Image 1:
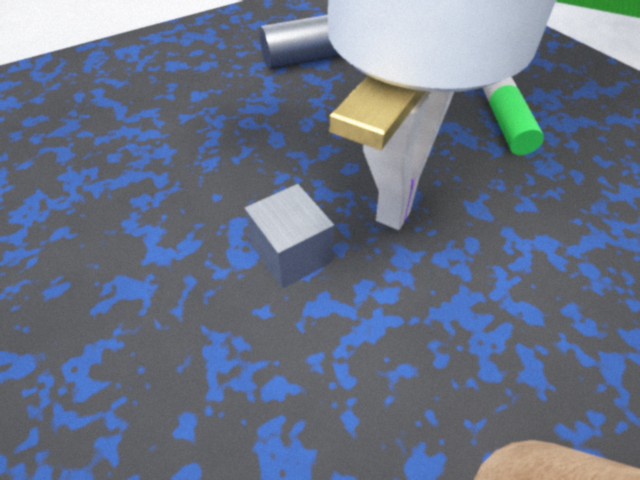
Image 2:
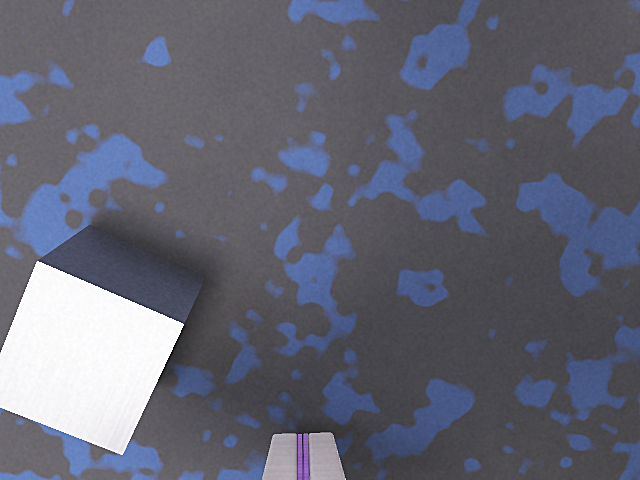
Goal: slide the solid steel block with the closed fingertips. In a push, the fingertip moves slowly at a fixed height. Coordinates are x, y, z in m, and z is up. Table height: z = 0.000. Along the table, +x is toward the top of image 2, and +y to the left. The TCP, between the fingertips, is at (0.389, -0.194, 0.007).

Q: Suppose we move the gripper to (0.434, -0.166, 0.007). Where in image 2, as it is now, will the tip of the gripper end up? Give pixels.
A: (151, 249)

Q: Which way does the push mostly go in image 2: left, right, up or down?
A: up

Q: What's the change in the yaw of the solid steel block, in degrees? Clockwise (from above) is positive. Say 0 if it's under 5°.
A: -47
